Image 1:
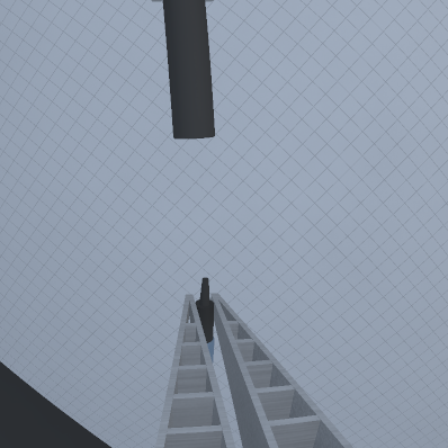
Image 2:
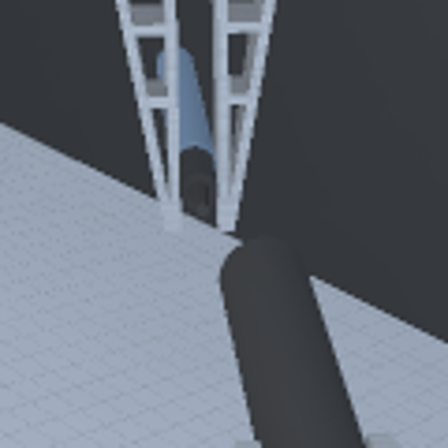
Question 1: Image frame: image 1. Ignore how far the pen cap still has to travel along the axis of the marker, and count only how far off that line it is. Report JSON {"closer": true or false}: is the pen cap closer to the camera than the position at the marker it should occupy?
{"closer": true}
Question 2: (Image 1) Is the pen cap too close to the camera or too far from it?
Too close
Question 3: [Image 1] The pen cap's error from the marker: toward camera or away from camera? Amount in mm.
Toward camera, 8.4 mm.
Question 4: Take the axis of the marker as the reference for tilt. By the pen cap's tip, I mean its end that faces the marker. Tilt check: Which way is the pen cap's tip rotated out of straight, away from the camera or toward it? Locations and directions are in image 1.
The tip is rotated 7.4° toward the camera.
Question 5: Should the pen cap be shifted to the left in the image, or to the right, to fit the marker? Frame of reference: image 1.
It should be shifted to the right.
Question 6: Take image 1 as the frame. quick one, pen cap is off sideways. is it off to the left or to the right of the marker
to the left
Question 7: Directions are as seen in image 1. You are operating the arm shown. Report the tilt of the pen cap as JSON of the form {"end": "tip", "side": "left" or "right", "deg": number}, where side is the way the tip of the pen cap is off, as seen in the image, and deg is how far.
{"end": "tip", "side": "right", "deg": 3.2}
